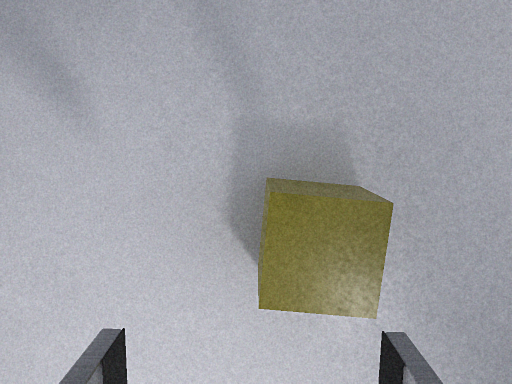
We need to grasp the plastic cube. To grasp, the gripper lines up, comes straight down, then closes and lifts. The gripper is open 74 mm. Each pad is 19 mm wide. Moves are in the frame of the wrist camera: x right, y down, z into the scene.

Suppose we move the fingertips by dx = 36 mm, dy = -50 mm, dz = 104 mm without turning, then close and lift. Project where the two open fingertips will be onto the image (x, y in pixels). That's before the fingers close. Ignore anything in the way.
(253, 189) and (382, 190)

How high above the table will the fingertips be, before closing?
20 mm

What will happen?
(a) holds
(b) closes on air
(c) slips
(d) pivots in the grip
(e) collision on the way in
a

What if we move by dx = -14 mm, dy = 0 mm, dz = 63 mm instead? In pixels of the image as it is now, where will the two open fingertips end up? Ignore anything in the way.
(143, 297) and (304, 298)

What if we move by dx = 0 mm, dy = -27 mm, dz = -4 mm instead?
(121, 266) and (384, 269)
